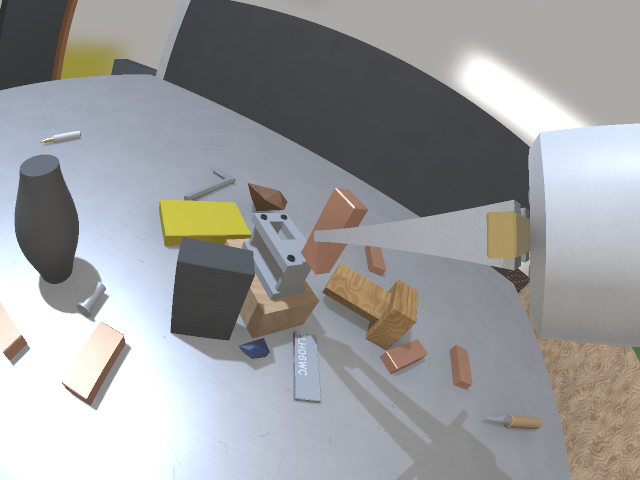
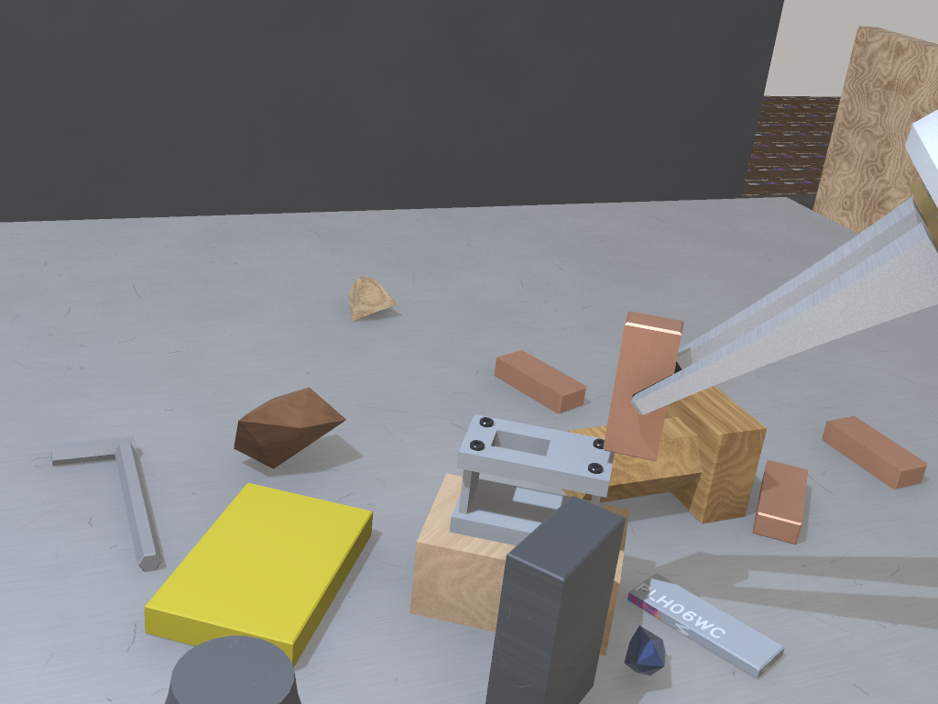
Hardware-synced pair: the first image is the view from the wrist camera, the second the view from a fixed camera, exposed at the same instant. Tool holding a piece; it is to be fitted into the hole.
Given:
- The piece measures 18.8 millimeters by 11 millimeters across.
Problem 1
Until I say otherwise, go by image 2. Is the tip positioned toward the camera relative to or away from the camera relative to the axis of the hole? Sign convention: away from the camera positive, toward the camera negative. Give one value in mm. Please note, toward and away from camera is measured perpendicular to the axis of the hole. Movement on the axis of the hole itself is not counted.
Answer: -0.6
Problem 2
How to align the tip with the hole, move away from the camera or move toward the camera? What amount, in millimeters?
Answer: away, 0.6 mm
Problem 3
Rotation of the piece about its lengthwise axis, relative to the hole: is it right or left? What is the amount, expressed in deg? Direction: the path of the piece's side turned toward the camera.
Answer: left, 3°
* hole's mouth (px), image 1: (282,230)
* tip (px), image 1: (314,263)
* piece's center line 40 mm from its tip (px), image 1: (343,212)
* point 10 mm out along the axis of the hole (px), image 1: (287,219)
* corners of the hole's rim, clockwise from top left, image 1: (269,221), (283,221), (295,239), (281,240)
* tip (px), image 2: (631,449)
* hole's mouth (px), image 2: (520,443)
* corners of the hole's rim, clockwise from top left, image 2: (496,430), (550,440), (545,456), (490,446)
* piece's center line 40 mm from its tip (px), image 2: (650,347)
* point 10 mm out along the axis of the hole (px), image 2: (524,418)
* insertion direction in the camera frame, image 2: [-0.10, 0.90, 0.43]
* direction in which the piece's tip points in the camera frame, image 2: [-0.09, 0.89, 0.44]
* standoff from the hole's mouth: 5.6 mm
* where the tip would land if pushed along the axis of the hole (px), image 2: (628,462)
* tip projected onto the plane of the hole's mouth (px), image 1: (310,269)
